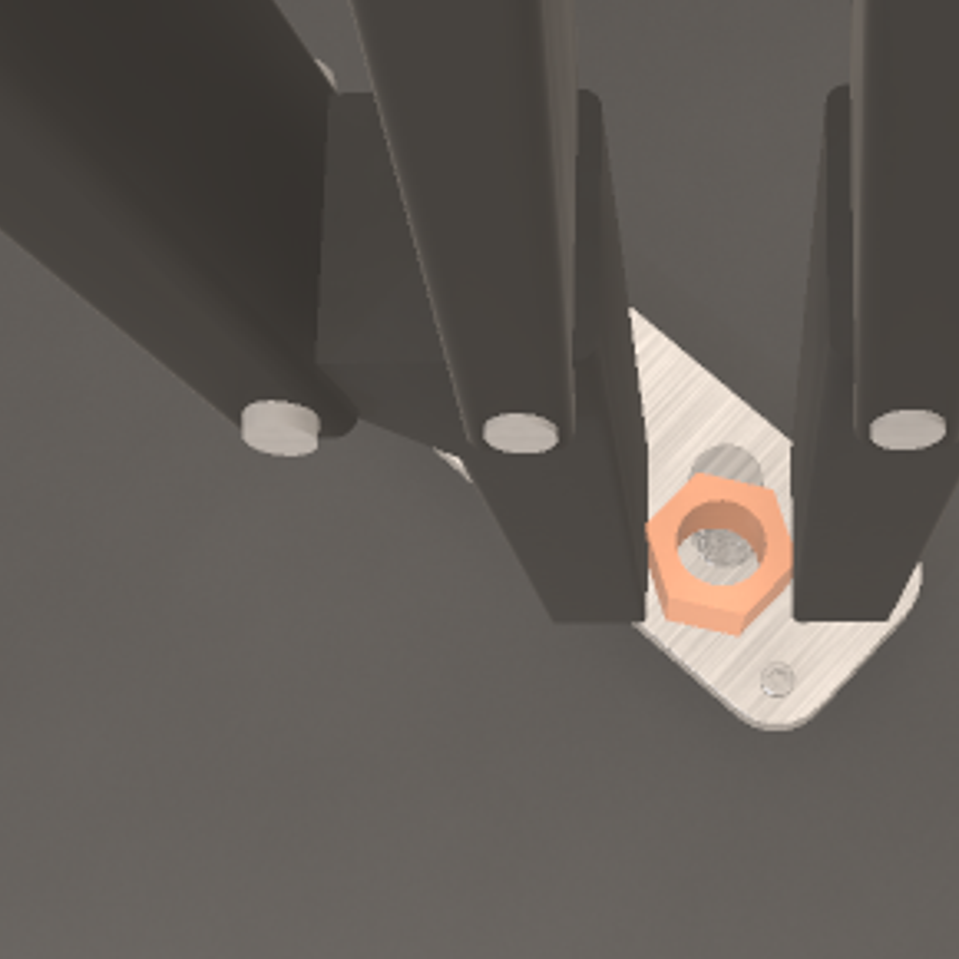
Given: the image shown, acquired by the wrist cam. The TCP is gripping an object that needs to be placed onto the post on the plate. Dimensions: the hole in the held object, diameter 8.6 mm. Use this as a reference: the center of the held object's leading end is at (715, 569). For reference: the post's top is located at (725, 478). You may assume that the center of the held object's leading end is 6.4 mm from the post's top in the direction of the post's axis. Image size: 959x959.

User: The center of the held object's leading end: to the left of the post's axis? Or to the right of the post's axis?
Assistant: left

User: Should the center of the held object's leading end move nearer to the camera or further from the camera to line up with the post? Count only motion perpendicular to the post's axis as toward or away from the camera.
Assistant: further

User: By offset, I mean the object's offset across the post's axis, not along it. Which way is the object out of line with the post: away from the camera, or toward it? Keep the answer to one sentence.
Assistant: It is out of line toward the camera.

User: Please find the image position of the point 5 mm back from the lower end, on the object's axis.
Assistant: (719, 549)

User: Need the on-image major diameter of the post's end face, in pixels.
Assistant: 73

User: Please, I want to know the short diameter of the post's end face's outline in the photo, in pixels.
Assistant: 69

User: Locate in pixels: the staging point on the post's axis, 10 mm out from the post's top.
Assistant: (725, 436)

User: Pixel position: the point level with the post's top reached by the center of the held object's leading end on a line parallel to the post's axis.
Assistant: (716, 590)

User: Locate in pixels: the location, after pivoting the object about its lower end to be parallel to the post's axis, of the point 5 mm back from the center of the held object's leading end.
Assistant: (715, 550)

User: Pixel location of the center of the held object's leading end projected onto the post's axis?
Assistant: (725, 452)
